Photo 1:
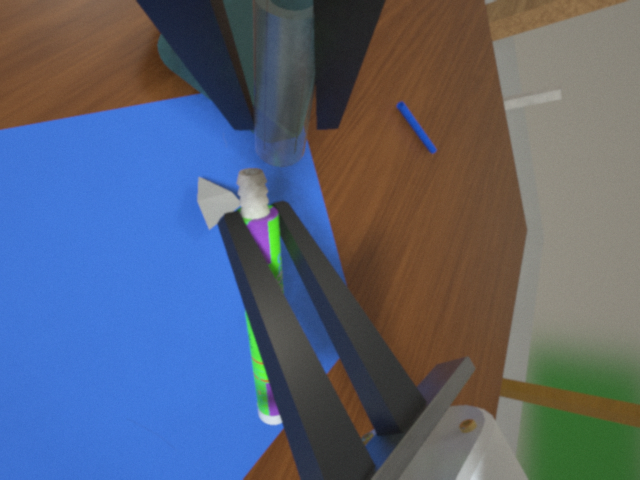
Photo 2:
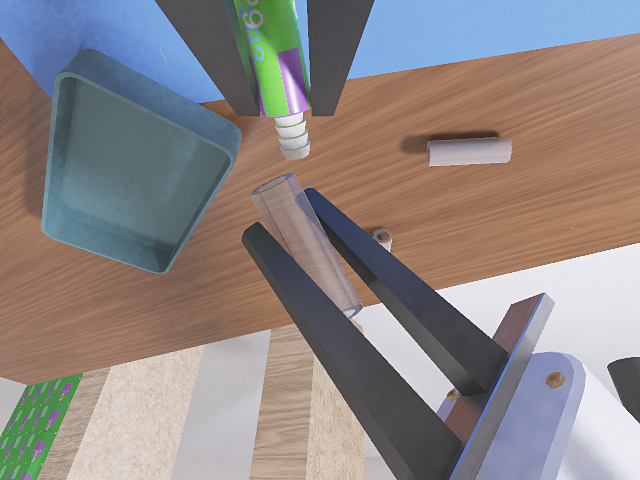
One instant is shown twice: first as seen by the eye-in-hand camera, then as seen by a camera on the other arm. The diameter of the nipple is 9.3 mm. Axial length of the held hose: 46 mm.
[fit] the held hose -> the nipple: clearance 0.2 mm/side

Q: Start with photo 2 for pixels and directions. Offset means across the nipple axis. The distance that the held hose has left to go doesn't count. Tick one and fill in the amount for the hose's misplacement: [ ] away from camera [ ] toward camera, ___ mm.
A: Toward camera, 3 mm
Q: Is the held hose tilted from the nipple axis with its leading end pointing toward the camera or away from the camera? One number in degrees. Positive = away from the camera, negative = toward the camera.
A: 32.1
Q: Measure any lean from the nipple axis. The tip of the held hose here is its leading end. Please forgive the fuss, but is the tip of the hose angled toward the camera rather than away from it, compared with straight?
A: No
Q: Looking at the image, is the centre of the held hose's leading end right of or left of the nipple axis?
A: left
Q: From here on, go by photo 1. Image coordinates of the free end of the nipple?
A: (250, 171)
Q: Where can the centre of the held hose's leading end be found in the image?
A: (280, 147)
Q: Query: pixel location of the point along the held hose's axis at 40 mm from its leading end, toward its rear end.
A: (289, 24)
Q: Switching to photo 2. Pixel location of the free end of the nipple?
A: (297, 155)
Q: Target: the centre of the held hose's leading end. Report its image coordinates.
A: (272, 184)
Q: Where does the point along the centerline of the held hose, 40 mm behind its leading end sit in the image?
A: (332, 299)
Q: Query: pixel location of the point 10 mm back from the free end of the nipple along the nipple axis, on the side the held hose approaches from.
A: (303, 184)
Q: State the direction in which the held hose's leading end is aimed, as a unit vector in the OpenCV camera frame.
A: [-0.46, -0.89, -0.02]
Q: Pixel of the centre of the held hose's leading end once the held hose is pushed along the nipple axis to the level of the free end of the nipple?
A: (267, 165)
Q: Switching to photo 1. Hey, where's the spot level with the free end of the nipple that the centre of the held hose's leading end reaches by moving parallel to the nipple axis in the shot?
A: (281, 167)
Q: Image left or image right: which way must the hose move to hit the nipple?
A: Image left
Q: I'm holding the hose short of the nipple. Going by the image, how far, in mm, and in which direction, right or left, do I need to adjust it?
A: 9 mm, left
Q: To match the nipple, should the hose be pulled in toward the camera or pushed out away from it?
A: Pulled in
